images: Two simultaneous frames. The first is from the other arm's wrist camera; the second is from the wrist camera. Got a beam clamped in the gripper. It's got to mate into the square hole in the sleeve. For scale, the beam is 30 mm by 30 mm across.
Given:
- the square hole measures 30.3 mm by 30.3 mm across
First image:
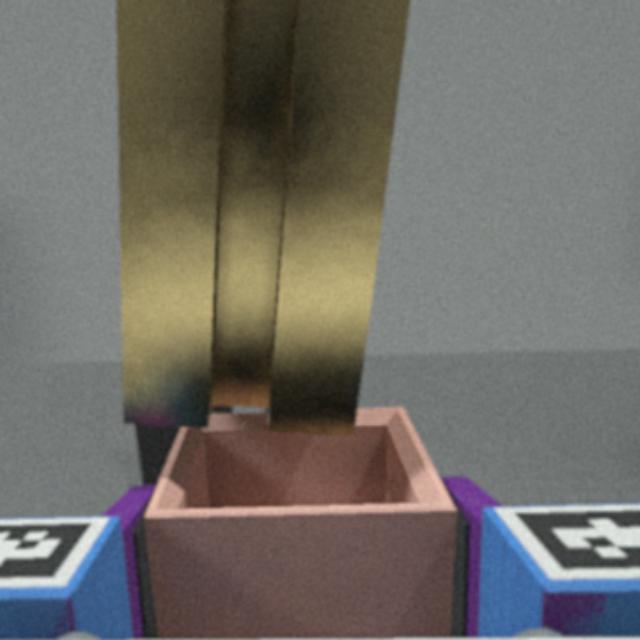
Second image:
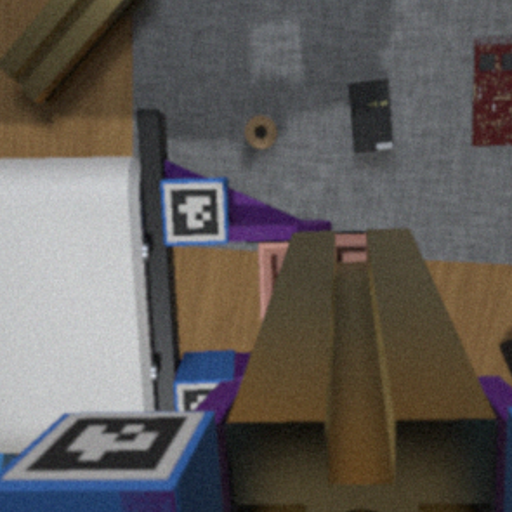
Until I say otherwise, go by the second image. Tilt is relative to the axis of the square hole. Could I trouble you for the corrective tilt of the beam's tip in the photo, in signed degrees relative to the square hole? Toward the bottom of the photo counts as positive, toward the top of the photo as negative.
+7°
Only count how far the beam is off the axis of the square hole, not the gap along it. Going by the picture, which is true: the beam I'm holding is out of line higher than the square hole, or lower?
higher
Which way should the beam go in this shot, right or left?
It should go left.
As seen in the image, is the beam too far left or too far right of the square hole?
Too far right
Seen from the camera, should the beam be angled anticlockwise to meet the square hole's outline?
No
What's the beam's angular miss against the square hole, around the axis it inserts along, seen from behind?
2 degrees counterclockwise
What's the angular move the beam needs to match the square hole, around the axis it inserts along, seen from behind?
2 degrees clockwise
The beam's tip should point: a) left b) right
a
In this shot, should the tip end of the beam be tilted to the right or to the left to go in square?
It should be tilted to the left.
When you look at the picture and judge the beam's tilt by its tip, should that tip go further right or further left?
The tip should go further left.
